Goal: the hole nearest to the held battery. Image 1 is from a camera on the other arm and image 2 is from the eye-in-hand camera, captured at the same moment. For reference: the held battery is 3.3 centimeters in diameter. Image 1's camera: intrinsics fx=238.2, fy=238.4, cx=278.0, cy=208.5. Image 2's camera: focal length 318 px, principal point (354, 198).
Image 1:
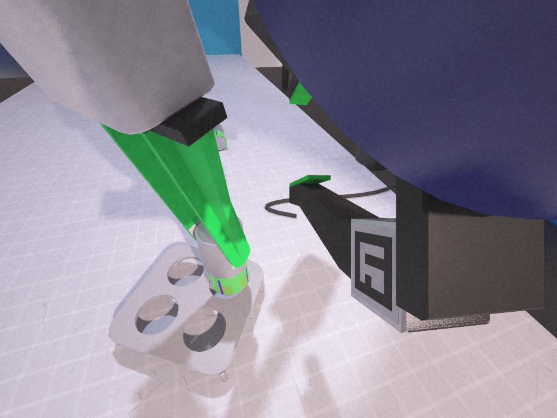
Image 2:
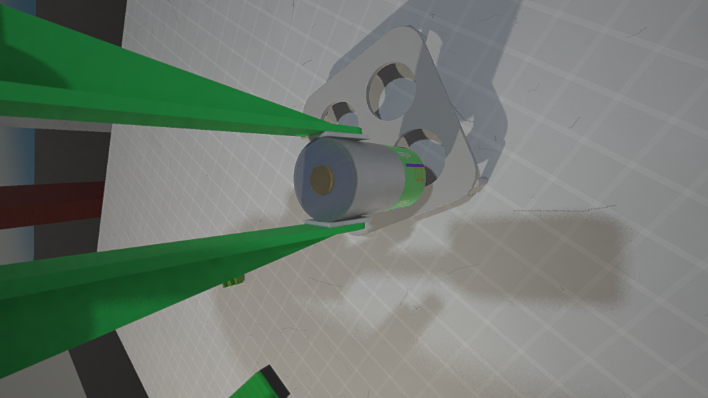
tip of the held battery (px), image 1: (230, 277)
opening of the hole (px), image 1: (227, 281)
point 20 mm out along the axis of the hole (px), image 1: (224, 269)
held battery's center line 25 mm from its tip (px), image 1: (226, 259)
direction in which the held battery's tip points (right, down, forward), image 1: [0.01, 0.76, 0.65]
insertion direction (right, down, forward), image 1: [-0.02, 0.75, 0.66]
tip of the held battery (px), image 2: (397, 177)
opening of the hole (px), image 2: (416, 158)
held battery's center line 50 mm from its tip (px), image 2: (340, 179)
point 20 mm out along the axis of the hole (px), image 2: (400, 158)
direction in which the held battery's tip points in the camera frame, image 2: [0.59, -0.07, 0.81]
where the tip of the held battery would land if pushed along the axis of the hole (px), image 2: (413, 175)
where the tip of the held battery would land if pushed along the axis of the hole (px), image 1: (232, 289)
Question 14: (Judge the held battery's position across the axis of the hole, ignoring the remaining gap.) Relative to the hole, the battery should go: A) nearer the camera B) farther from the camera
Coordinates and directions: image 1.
B
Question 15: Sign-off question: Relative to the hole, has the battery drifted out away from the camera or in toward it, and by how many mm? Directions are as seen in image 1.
In toward the camera, 10 mm
